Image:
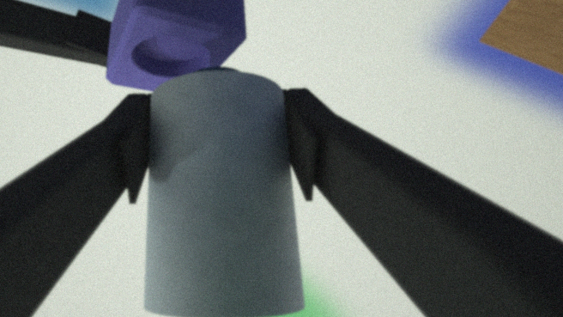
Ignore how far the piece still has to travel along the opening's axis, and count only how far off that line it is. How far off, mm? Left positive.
-16.2 mm
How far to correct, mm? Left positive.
16.2 mm
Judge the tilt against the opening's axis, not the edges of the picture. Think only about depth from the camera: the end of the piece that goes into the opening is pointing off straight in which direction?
Toward the camera
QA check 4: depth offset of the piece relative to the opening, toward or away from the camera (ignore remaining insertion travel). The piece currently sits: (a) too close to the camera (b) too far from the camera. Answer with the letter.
a
